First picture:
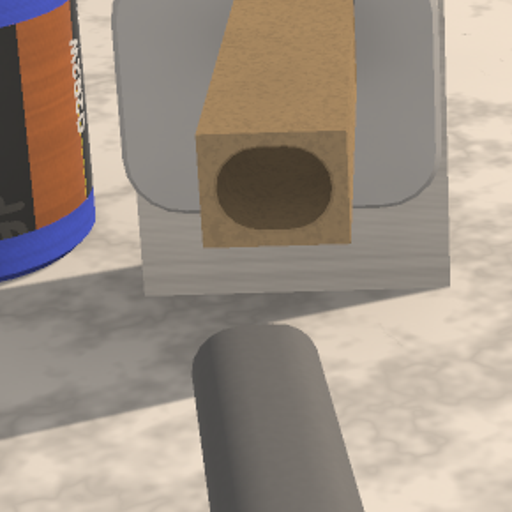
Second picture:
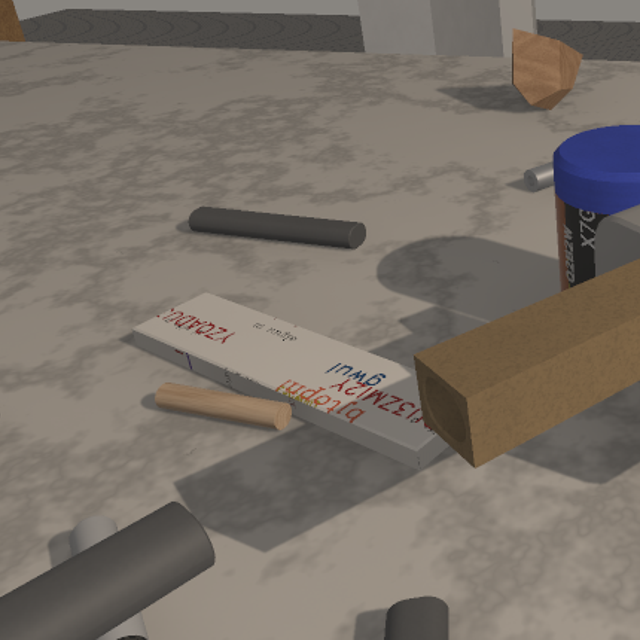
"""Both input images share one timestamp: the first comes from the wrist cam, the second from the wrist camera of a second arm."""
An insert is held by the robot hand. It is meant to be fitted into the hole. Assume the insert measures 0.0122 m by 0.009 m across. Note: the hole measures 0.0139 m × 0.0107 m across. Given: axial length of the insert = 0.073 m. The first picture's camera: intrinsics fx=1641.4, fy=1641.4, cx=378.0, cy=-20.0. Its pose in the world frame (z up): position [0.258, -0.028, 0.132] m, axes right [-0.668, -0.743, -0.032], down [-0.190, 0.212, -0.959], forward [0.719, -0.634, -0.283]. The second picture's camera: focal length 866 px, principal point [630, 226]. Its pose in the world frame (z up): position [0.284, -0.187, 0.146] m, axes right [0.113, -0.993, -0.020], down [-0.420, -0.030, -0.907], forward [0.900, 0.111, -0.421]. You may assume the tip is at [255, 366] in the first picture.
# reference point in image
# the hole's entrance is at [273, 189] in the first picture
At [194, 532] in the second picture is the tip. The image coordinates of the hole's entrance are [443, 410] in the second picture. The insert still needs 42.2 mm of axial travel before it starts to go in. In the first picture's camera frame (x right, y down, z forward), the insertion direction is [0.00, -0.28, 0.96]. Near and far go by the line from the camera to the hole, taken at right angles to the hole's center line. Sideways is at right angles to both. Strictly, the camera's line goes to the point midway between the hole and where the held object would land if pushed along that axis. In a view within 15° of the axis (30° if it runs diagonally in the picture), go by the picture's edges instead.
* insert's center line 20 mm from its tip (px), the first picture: [280, 482]
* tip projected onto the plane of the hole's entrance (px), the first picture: [280, 187]
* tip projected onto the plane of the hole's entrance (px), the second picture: [445, 411]
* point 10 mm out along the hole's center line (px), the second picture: [391, 435]
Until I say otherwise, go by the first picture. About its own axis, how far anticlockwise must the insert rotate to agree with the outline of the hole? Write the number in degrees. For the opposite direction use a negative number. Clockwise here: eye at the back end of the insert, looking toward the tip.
2
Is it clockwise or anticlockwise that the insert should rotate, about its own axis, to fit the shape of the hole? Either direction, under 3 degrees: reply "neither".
neither
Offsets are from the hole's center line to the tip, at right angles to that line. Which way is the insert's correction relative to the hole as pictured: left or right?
Left
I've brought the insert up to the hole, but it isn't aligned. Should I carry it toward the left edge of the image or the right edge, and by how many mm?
The left edge, 0.8 mm
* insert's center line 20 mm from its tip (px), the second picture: [43, 621]
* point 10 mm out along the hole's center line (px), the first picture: [268, 225]
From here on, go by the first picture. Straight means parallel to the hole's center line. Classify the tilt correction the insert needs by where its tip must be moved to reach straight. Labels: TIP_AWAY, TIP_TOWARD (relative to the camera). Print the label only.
TIP_TOWARD
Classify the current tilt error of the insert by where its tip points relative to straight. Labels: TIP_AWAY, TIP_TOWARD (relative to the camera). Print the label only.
TIP_AWAY
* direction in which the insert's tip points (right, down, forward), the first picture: [-0.17, -0.26, 0.95]
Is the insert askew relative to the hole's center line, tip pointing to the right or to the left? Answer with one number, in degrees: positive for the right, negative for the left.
-10
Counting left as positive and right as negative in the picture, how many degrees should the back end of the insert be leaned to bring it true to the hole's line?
10°
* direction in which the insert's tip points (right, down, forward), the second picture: [0.62, -0.33, 0.71]
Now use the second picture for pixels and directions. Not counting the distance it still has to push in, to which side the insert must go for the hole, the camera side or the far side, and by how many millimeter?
To the far side, 0.9 mm.
